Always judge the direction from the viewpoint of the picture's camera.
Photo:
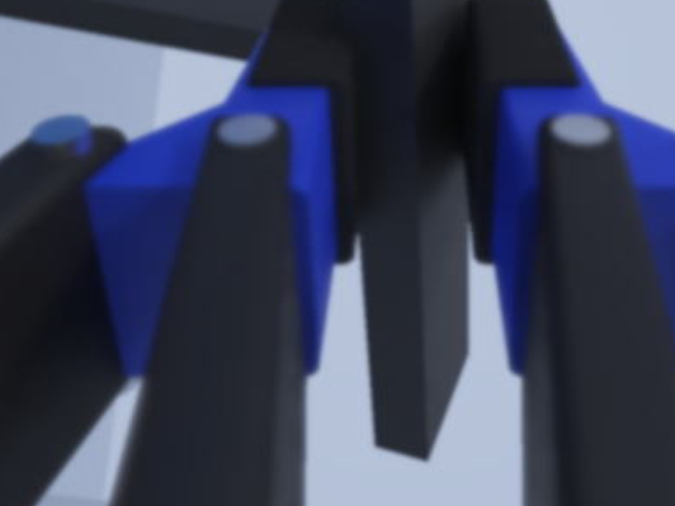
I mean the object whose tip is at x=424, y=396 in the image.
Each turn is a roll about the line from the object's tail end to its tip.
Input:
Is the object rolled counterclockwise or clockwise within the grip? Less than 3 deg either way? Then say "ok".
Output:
Clockwise
